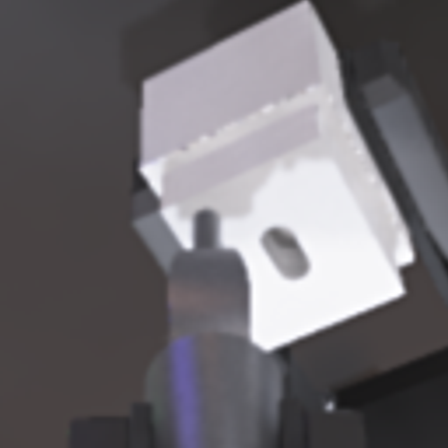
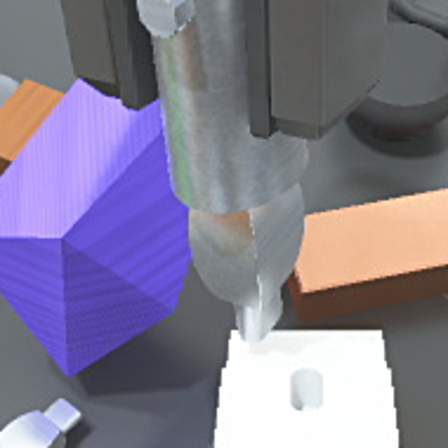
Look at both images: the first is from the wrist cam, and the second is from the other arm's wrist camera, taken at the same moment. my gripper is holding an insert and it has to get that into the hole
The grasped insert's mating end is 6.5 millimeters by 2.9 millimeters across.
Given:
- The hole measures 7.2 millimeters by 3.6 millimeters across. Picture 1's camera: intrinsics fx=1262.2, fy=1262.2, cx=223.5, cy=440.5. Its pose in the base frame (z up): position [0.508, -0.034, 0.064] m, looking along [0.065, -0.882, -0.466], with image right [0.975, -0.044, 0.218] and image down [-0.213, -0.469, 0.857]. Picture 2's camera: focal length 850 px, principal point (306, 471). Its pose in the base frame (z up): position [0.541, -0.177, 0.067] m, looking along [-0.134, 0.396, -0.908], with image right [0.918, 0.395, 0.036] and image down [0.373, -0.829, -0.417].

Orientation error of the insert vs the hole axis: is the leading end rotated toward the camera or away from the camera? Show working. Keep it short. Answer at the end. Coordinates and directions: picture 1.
If it were straight, the insert would be seen about 35° from end-on
It's seen about 43° from end-on
Its back end leans 43 - 35 = 8° away from the camera, so its leading end points toward the camera
Answer: toward
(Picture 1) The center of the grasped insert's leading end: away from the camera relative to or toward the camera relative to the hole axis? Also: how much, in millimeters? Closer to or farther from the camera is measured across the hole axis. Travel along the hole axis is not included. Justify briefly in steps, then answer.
Picture 1: leading end at (206, 233), hole at (286, 253)
Picture 2: leading end at (261, 324), hole at (306, 389)
Let g be the gap along the axis, d the offset away from picture 1's camera, and s the offset to the right in picture 1
s ≈ -7.5 mm
In picture 1 it looks -2.7 mm out along the axis: 0.59 g + 0.81 d + 0.04 s = -2.7
In picture 2 it looks 6.9 mm out along the axis: 0.77 g - 0.59 d - 0.25 s = 6.9
Solving: g = 2.7 mm, d = -5.0 mm
Answer: toward, 5.0 mm
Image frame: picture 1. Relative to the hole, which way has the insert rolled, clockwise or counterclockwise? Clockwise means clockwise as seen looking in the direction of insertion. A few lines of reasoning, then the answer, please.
Across its leading end, its midline runs from (191, 234) to (222, 232)
Matched to the hole, that would run from (193, 239) to (220, 227)
So it's rolled about 27° clockwise
Answer: clockwise
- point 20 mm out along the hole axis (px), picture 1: (300, 389)
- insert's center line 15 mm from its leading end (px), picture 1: (211, 352)
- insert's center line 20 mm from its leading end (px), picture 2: (238, 155)
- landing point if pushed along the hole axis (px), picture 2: (262, 344)
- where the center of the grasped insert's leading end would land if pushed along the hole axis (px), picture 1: (206, 216)
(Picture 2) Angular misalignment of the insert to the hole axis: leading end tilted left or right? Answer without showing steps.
right
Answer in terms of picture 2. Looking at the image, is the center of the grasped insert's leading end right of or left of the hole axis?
left
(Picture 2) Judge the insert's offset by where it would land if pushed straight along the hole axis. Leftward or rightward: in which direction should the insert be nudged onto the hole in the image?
Rightward
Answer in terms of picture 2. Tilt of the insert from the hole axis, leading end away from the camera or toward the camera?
away
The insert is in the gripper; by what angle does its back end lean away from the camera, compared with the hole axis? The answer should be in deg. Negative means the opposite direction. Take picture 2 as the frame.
-7
